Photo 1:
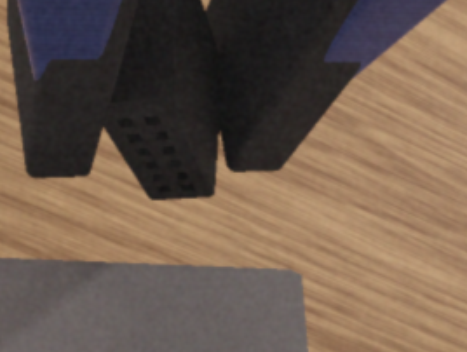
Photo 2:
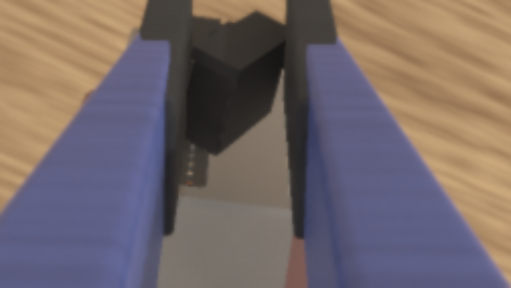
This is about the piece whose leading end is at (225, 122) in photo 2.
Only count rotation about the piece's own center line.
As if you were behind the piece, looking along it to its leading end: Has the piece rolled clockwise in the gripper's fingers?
Yes

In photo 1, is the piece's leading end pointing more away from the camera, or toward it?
Toward

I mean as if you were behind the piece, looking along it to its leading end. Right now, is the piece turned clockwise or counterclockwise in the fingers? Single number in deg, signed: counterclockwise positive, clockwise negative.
-29

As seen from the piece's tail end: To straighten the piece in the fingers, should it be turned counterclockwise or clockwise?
Counterclockwise
